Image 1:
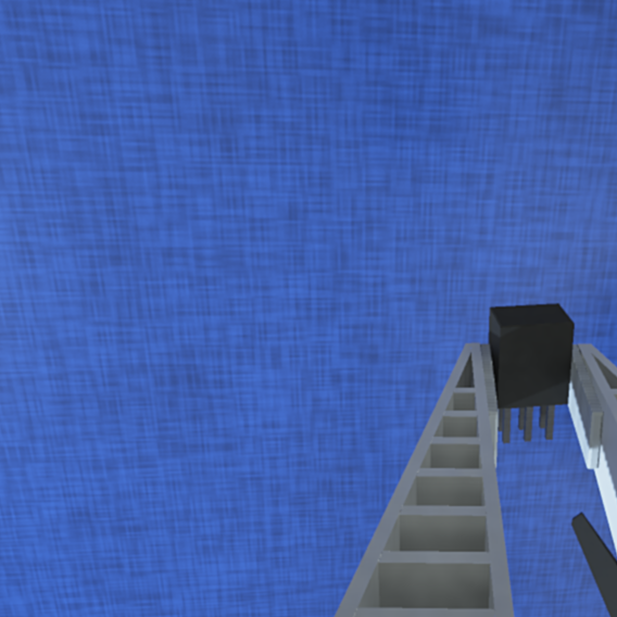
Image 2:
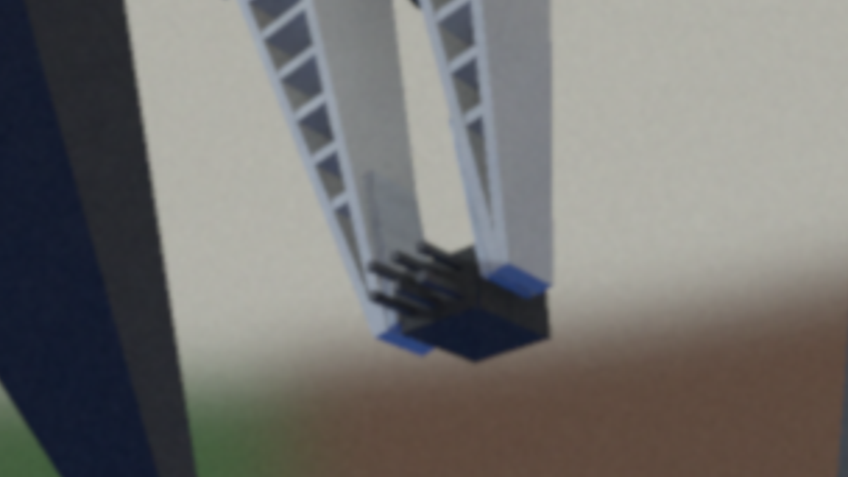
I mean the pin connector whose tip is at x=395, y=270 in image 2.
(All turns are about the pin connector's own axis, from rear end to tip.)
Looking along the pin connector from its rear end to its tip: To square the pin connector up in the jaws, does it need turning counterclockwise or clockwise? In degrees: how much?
Clockwise, 9 deg
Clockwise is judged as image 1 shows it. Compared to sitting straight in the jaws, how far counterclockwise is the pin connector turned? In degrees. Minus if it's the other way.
+9
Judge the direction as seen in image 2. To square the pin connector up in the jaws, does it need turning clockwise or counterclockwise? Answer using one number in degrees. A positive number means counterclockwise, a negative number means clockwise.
+9
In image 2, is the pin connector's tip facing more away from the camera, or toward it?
Toward
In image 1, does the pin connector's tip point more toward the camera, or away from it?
Away
